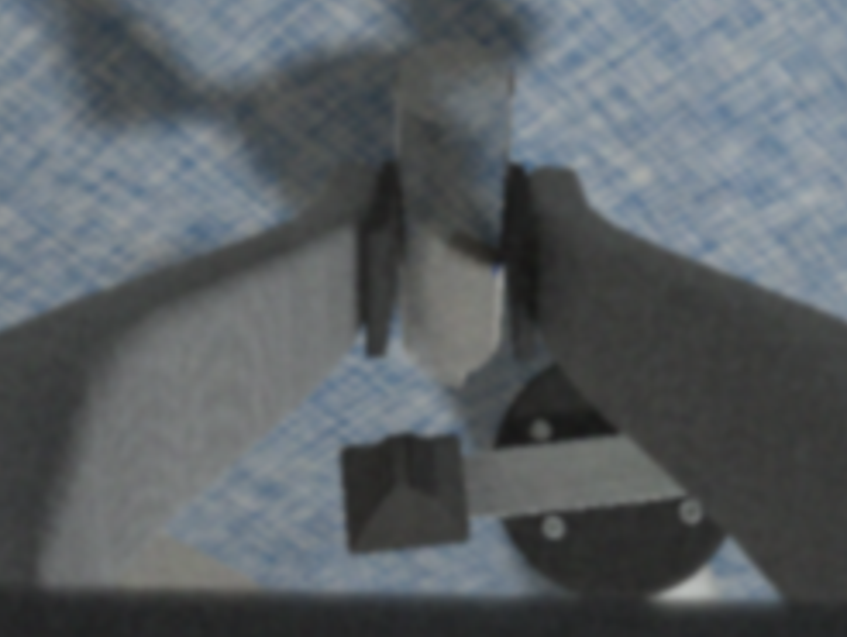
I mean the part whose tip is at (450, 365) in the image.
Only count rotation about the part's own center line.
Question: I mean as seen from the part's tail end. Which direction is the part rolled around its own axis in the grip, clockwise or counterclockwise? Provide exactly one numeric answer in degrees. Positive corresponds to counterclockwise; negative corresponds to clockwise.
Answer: -28
